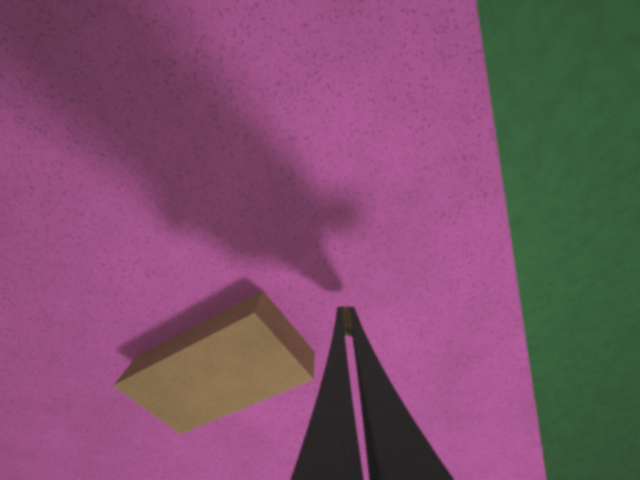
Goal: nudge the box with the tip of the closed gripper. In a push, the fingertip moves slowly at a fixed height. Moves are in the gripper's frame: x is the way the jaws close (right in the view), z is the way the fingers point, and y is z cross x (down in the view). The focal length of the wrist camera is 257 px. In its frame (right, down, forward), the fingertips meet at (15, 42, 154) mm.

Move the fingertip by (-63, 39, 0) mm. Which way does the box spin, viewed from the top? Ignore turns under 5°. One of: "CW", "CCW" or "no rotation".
no rotation
